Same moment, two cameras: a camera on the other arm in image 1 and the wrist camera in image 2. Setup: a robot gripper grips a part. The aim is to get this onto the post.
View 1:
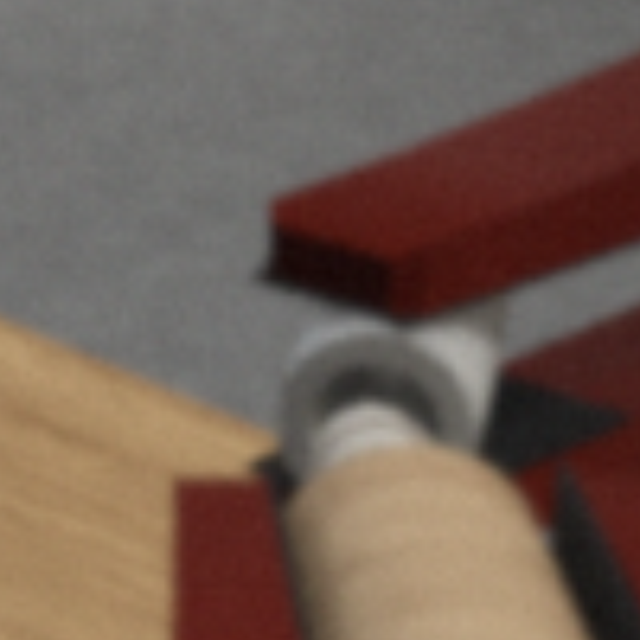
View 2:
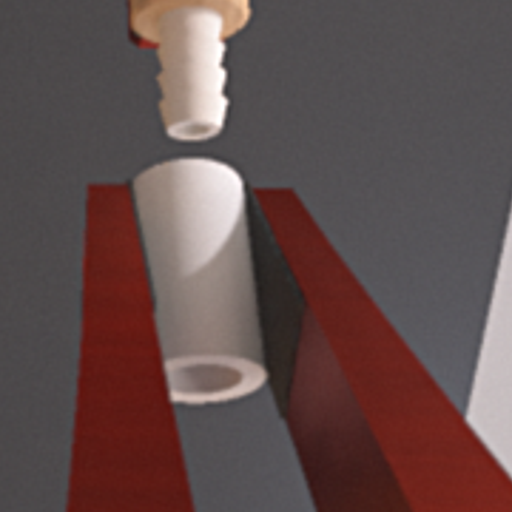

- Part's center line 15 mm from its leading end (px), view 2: (194,292)
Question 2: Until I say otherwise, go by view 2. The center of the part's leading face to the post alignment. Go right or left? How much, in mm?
1 mm right
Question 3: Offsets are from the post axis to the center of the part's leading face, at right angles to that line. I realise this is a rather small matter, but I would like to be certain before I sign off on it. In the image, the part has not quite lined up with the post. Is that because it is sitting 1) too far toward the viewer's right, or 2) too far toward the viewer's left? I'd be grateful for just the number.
2
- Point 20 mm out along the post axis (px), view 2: (199,275)
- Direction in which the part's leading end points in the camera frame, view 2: [0.01, -0.85, 0.53]
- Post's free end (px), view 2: (193,130)
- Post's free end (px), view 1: (367,455)
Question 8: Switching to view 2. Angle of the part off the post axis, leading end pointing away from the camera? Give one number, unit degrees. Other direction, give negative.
+15
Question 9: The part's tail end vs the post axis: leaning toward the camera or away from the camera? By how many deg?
15° toward
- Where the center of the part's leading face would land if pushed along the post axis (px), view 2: (182,125)
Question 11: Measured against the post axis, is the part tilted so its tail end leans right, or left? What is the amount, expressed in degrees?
3° right
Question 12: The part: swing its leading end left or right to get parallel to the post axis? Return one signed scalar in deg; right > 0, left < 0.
+3
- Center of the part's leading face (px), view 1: (373,426)
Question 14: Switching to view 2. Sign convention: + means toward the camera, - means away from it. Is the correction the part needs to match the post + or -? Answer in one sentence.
The correction is -.
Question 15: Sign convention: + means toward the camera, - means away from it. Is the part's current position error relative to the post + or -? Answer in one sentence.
The error is +.
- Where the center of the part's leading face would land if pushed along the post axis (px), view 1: (391,479)
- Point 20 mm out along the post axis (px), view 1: (333,346)
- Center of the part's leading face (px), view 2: (185,189)
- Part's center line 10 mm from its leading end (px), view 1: (392,375)
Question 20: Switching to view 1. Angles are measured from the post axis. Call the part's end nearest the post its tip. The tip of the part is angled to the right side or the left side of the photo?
It is angled to the left side.
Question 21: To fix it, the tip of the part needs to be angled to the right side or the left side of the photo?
It needs to be angled to the right side.
